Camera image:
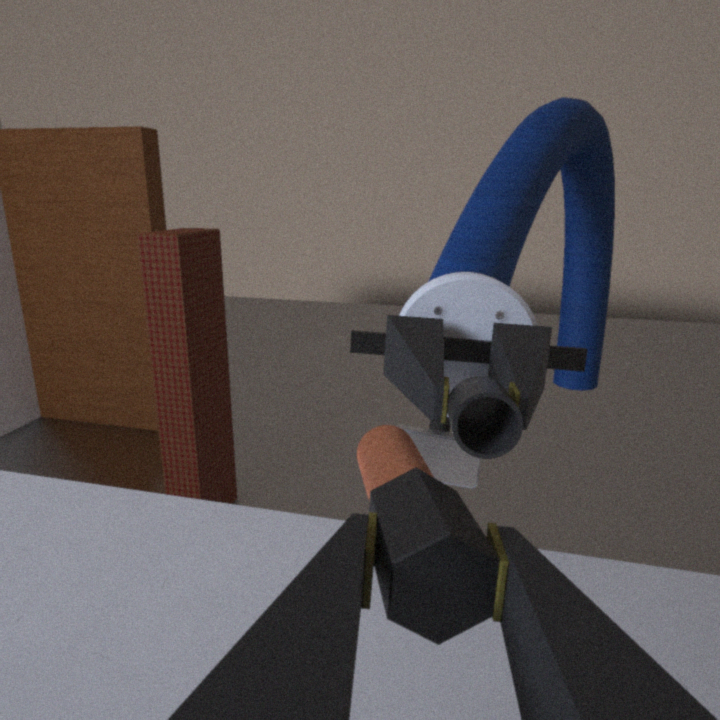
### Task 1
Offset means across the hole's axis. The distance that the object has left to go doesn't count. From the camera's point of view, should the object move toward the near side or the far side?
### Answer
Toward the near side.

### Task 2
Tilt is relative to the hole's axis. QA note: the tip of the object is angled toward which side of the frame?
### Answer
Left

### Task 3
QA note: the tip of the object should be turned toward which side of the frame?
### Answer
Right

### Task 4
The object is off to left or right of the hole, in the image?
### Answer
Left

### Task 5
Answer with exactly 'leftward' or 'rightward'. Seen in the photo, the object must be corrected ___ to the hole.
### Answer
rightward

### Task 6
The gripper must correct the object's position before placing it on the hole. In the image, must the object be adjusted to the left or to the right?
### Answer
To the right

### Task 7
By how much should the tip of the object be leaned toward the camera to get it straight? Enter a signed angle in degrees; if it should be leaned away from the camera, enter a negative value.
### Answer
-3°

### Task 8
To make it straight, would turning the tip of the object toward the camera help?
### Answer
No

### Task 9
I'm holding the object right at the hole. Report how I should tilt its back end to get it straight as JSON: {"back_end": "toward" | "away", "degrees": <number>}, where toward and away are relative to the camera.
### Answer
{"back_end": "toward", "degrees": 3}
